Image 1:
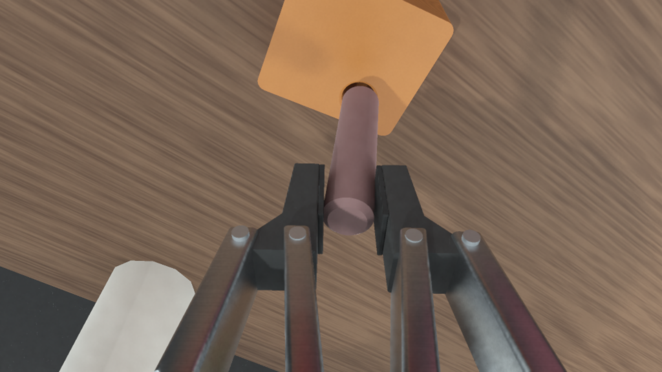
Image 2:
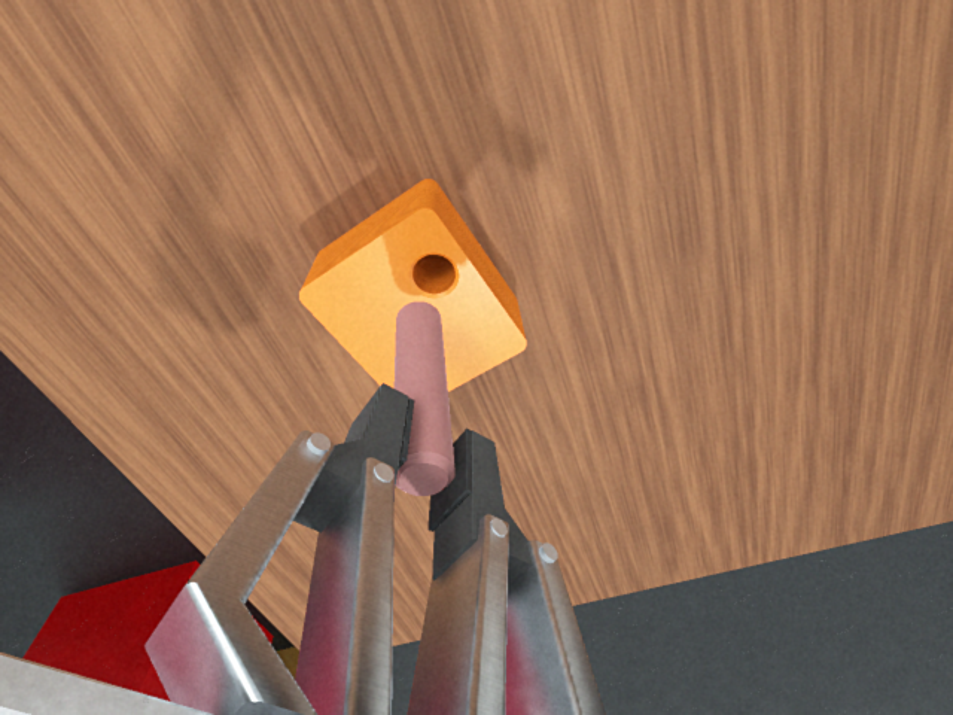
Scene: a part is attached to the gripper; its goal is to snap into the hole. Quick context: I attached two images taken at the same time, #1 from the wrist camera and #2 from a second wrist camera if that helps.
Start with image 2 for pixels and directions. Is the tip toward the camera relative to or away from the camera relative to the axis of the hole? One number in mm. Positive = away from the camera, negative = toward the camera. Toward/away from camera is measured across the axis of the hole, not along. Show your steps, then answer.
Image 2: tip at (418, 317), hole at (434, 276)
Image 1: tip at (360, 100), hole at (358, 98)
Let g be the gap along the axis, d the offset away from image 2's camera, and s the offset to the right in image 2
s ≈ -4.7 mm
In image 2 it looks 15.5 mm out along the axis: 0.43 g + 0.9 d + 0.02 s = 15.5
In image 1 it looks 0.9 mm out along the axis: 0.48 g - 0.8 d + 0.35 s = 0.9
Solving: g = 19.0 mm, d = 8.2 mm
Answer: 8.2
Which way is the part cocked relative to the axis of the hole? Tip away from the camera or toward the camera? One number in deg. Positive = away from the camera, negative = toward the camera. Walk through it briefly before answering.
Tip at (418, 317)
50 mm back along its center line: (421, 408)
If it were straight, that would be at (411, 403)
The difference has a component of 5.0 px away from the camera
At about 2.65 px/mm, that's 5.0 / 2.65 = 1.9 mm
Its back end leans asin(1.9 / 50) = 2° that way, so its tip points toward the camera
Answer: -2
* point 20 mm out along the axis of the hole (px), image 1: (358, 119)
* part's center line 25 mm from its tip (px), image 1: (357, 130)
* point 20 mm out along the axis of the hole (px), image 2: (432, 300)
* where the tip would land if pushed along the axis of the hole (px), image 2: (420, 293)
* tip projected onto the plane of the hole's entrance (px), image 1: (359, 81)
